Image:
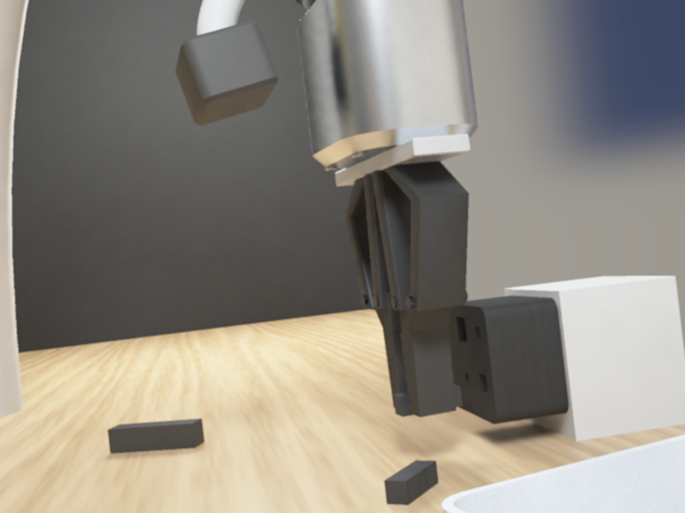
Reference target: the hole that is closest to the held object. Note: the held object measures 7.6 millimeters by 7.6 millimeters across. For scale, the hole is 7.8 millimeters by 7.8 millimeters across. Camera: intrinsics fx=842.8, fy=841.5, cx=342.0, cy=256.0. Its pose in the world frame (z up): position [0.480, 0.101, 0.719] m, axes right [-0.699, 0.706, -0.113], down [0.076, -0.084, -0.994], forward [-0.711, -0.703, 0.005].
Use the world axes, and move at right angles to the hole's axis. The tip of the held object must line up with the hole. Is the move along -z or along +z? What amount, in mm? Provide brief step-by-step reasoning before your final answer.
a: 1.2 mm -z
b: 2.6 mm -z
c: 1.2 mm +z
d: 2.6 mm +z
Move toward the bottom of the picture ≈ -2.8 mm, along [0.10, 0.14, -0.98]
Move to the far side ≈ 1.0 mm, along [-0.57, -0.81, -0.17]
z: -2.8 × -0.98 + 1.0 × -0.17 = 2.6 mm
=> d
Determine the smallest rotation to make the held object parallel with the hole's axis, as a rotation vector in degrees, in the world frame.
[0, 0, -7]
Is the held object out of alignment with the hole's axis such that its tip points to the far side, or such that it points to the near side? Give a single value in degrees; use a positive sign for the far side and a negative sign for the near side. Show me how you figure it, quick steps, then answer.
If it were straight, the held object would be seen about 73° from end-on
It's seen about 66° from end-on
Its back end leans 73 - 66 = 7° to the near side, so its tip points to the far side
=> 7
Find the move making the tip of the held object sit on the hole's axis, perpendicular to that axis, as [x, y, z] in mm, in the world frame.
[-0.9, -1.2, 2.5]
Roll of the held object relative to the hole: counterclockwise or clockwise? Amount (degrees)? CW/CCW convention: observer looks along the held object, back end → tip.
0 degrees
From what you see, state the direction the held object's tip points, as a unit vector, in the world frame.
[-0.88, 0.47, 0.01]
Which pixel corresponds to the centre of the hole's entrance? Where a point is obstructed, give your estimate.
(483, 383)
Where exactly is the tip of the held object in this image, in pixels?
(457, 394)
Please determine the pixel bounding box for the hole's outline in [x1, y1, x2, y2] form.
[479, 372, 488, 395]
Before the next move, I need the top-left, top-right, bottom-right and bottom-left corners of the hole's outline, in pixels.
(479, 372), (485, 374), (488, 395), (481, 392)
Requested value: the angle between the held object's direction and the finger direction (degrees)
90
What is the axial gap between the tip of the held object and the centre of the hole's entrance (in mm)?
11.6
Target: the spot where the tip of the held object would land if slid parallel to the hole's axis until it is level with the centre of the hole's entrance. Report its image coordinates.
(485, 390)
